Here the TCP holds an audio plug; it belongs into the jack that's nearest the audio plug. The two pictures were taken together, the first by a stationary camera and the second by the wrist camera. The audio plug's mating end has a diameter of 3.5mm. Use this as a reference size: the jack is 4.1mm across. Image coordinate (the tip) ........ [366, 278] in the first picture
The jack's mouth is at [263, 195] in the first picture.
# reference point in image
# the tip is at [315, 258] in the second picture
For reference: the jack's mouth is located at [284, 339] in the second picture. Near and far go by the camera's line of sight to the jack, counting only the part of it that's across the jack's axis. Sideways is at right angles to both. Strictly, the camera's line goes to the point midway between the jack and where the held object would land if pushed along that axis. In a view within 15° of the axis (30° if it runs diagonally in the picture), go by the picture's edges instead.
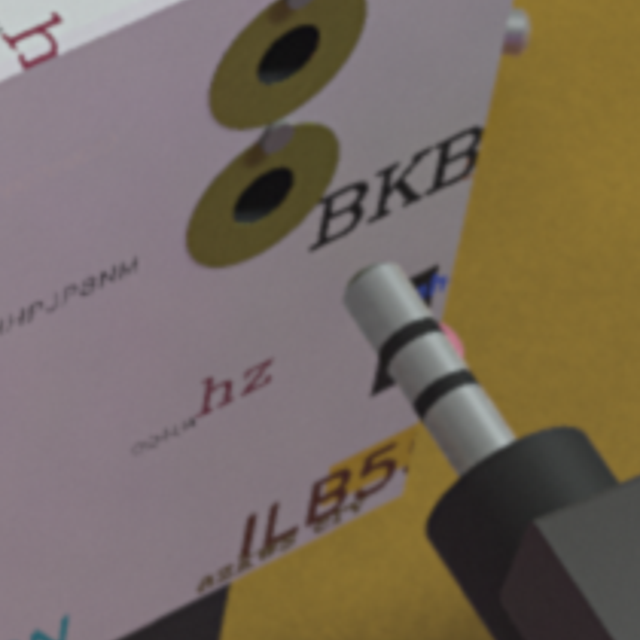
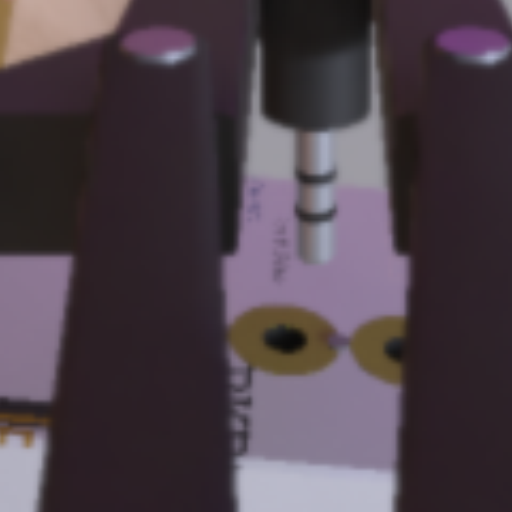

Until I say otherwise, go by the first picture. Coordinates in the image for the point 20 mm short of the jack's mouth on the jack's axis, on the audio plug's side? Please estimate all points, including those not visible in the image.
[495, 448]

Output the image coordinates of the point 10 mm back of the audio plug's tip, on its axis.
[466, 426]

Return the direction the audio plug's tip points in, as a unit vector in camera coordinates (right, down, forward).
[-0.46, -0.75, 0.47]

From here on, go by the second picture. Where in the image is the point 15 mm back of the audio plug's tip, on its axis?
[315, 97]

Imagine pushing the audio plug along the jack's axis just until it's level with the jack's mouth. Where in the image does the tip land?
[305, 341]

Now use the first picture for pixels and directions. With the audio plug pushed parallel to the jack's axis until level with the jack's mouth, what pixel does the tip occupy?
[268, 172]

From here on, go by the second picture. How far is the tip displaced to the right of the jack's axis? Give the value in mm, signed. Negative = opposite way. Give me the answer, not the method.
+2

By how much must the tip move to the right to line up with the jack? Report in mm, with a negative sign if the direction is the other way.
-2

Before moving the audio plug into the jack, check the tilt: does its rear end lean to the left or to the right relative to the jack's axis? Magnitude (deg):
7° left

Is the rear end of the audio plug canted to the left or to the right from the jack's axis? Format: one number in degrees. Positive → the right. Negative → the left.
-7

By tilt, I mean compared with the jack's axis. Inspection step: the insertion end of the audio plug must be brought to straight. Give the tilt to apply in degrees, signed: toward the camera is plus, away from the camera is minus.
-5°

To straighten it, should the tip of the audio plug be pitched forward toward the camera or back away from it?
The tip should be pitched back away from the camera.

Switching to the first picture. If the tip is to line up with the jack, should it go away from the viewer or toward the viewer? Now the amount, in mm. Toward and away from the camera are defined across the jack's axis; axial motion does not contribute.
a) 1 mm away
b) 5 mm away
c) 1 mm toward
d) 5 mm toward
a

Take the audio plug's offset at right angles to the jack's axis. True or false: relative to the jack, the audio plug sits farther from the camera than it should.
False
